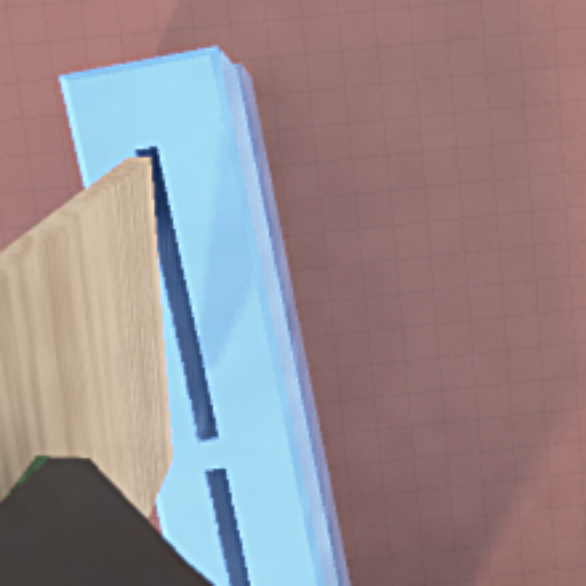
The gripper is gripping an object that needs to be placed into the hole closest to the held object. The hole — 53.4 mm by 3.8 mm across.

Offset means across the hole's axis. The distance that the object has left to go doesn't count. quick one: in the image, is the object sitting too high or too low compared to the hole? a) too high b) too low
b
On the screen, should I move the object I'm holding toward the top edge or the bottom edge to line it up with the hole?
top
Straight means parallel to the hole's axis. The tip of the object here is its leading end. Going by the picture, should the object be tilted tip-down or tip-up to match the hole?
tip-down
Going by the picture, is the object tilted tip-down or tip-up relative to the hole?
tip-up
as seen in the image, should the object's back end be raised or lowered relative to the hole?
it should be raised.
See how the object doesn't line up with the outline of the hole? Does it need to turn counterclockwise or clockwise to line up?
counterclockwise
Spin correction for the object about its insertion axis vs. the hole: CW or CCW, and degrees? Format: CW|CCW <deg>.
CCW 11
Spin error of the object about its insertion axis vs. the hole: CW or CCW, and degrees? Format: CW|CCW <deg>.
CW 11
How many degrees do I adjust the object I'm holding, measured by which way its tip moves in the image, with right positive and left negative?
-6°
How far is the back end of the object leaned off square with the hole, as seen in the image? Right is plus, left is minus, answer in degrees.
-6°
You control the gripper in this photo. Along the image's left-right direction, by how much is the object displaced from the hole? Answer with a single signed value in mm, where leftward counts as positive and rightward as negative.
+1.8 mm
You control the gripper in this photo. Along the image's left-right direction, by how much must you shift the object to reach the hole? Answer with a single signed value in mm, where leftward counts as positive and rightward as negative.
-1.8 mm
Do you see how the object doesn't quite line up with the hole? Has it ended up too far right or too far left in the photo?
It's ended up too far left.
